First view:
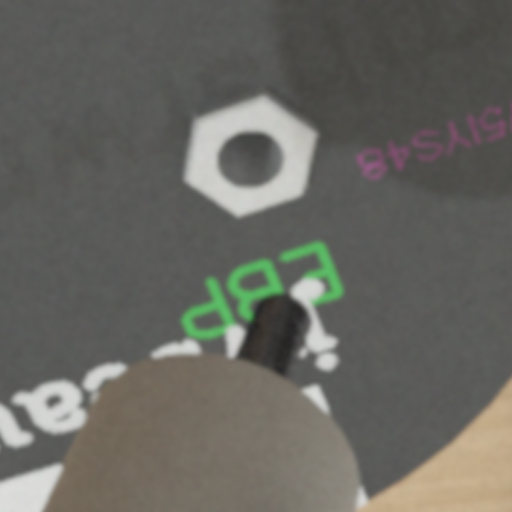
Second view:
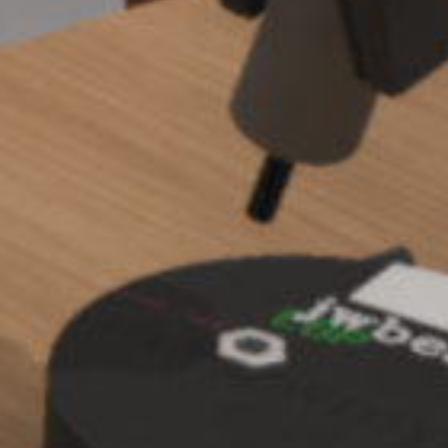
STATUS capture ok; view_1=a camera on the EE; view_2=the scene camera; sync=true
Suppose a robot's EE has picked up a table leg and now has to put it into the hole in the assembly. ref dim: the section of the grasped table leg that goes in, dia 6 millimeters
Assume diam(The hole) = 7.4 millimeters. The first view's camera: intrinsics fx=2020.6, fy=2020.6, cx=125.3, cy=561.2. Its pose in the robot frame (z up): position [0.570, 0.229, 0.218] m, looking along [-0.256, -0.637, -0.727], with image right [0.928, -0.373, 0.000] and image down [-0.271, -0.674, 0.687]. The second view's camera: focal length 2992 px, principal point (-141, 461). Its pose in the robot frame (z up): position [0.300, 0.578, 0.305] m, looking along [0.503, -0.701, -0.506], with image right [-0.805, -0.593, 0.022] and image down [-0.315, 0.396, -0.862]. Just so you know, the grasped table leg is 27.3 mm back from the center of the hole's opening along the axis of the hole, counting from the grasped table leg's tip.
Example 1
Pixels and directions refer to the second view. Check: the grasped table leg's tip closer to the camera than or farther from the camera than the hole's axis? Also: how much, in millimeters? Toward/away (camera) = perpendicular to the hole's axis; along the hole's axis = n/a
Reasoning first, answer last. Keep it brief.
The second view: tip at (259, 214), hole at (252, 345)
The first view: tip at (284, 316), hole at (250, 159)
Let g be the gap along the axis, d the offset away from the second view's camera, and s the offset to the right in the second view
s ≈ -1.0 mm
In the second view it looks 25.0 mm out along the axis: 0.89 g + 0.47 d = 25.0
In the first view it looks 2.0 mm across the axis (right is positive): 0.68 d - 0.73 s = 2.0
Solving: g = 27.1 mm, d = 1.9 mm
Final answer: farther, 1.9 mm
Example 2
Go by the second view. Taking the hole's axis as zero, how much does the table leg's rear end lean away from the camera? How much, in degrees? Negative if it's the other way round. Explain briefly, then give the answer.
If it were straight, the table leg would be seen about 65° from end-on
It's seen about 53° from end-on
Its rear end leans 65 - 53 = 12° closer to the camera, so its tip points farther from the camera
Final answer: -12
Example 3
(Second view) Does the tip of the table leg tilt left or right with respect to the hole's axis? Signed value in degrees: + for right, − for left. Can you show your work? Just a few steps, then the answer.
Tip at (259, 214)
30 mm back along its center line: (306, 91)
If it were straight, that would be at (274, 68)
The difference has a component of 34.7 px right
At about 5.46 px/mm, that's 34.7 / 5.46 = 6.4 mm
Its rear end leans asin(6.4 / 30) = 12° that way, so its tip points left
Final answer: -12
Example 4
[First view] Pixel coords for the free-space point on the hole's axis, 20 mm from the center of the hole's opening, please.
(259, 268)
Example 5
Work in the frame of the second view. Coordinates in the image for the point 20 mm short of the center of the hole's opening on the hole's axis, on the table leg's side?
(261, 253)
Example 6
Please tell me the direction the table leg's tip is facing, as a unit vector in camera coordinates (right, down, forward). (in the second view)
[-0.20, 0.69, 0.69]
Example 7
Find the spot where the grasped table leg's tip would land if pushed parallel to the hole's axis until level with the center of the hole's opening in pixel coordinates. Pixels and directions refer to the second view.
(247, 340)
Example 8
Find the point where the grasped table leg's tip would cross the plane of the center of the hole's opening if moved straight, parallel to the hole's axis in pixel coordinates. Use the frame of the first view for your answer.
(269, 163)
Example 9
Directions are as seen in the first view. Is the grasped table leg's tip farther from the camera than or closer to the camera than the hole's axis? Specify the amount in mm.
farther, 0.7 mm
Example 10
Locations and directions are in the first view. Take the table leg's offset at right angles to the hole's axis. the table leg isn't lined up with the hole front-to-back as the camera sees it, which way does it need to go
forward, toward the camera
